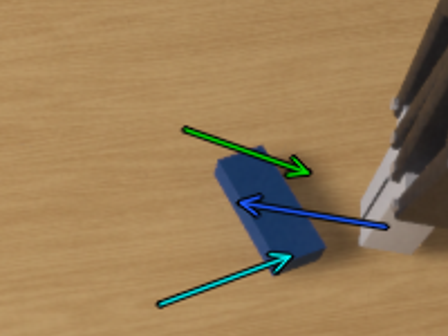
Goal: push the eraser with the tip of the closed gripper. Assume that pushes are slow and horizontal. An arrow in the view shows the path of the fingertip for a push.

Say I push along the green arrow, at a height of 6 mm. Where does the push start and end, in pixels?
From (185, 129) to (307, 172)

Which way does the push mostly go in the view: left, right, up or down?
right

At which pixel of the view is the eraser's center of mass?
(267, 208)

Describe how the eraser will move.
It slides, and turns clockwise by about 45° (seen from above).
